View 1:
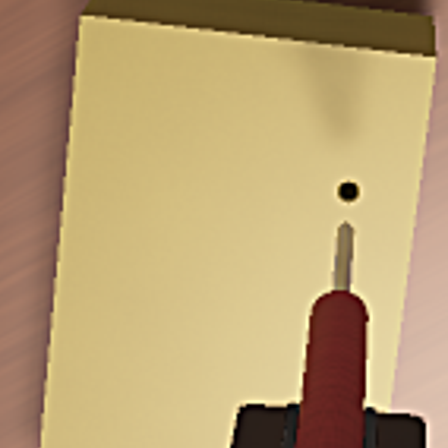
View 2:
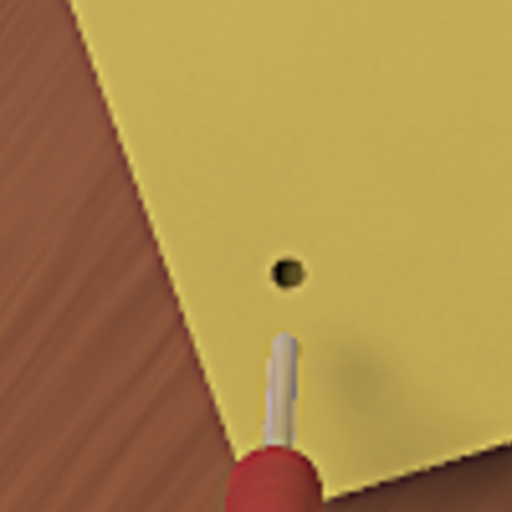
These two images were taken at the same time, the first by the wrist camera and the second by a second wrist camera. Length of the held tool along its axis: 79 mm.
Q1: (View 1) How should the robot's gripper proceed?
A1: It's lined up and straight, so push it straight in.
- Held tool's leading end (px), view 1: [346, 222]
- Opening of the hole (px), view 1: [348, 191]
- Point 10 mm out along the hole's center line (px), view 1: [346, 219]
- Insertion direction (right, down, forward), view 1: [-0.03, -0.23, 0.97]
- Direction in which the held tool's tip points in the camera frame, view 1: [-0.03, -0.24, 0.97]
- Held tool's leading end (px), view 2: [285, 332]
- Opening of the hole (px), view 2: [288, 275]
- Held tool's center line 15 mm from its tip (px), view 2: [280, 411]
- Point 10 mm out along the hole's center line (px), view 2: [285, 323]
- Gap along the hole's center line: 11.5 mm
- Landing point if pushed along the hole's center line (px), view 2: [289, 277]
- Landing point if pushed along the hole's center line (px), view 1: [348, 190]
